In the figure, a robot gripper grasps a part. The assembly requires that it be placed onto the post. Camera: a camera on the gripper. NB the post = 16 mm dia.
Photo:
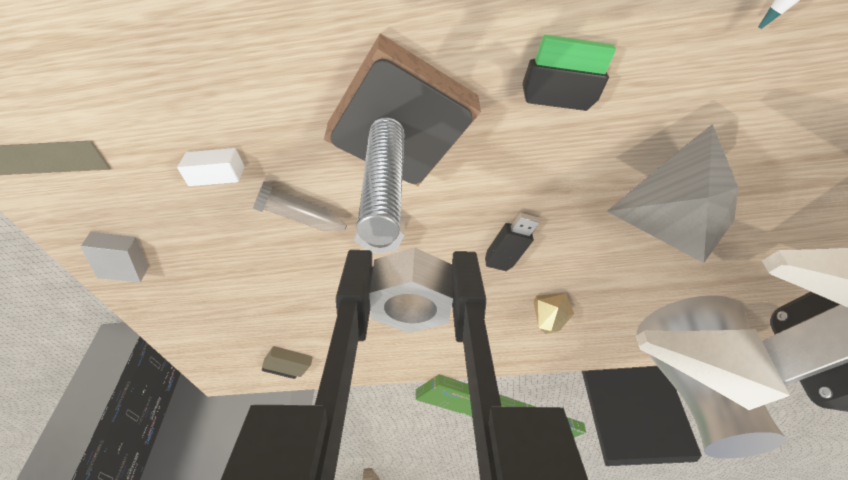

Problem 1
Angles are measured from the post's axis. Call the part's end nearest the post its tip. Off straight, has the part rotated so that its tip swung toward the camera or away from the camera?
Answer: Toward the camera
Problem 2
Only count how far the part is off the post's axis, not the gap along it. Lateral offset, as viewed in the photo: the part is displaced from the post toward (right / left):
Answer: Right
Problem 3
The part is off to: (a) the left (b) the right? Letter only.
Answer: b
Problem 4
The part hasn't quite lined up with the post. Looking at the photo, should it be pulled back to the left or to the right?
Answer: It should be pulled back to the left.
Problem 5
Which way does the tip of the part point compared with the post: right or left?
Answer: Right
